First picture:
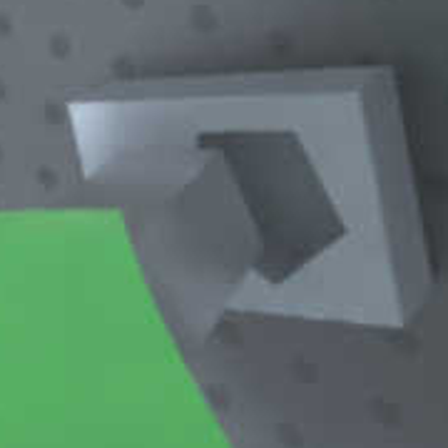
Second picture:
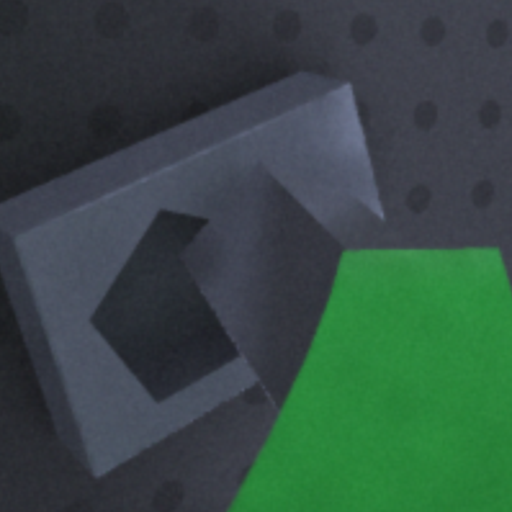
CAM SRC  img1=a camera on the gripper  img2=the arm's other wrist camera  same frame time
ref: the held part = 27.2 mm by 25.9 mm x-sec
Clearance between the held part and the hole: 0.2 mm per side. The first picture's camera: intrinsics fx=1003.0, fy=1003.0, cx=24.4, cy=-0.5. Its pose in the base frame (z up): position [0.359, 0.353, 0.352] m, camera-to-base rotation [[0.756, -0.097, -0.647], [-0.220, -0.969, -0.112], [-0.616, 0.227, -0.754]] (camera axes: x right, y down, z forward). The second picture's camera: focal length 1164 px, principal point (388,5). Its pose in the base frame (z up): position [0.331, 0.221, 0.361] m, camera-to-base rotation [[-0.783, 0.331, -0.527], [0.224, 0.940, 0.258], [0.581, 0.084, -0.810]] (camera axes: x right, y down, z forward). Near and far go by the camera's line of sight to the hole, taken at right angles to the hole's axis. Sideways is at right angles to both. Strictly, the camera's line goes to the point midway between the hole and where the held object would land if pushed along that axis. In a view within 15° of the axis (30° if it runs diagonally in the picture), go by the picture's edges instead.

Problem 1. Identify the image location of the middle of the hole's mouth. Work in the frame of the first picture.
(258,201)

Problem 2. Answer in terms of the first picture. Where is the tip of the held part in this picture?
(180,215)

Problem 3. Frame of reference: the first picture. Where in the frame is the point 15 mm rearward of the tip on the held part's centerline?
(149,249)

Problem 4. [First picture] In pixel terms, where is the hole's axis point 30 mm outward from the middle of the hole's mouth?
(162,284)

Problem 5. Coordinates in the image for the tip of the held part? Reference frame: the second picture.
(274,252)

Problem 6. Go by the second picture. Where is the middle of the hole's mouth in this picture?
(188,301)

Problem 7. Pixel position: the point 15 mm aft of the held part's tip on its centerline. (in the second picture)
(311,295)

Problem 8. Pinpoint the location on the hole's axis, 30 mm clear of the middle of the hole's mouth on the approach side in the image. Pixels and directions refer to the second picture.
(299,374)

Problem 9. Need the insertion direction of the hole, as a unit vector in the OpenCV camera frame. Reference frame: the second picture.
[-0.58, -0.08, 0.81]

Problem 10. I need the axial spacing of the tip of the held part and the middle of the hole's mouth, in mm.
2.7 mm

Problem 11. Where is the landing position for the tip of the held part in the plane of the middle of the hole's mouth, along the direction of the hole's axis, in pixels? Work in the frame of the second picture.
(265,247)

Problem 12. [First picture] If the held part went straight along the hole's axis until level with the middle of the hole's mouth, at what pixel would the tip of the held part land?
(188,208)

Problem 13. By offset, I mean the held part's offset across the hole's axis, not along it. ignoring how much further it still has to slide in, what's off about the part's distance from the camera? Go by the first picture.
it's too far

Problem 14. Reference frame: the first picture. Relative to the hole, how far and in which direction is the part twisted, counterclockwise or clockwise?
It's twisted 4° clockwise.

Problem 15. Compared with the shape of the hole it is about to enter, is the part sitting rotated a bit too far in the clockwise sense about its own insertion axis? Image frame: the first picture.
Yes

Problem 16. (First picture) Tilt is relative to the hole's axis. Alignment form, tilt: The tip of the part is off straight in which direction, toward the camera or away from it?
The tip is off straight by 11° away from the camera.

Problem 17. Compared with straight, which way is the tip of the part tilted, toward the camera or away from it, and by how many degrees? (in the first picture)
Away from the camera, 11°

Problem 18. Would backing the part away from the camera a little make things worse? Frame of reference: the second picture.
Yes

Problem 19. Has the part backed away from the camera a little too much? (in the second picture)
Yes
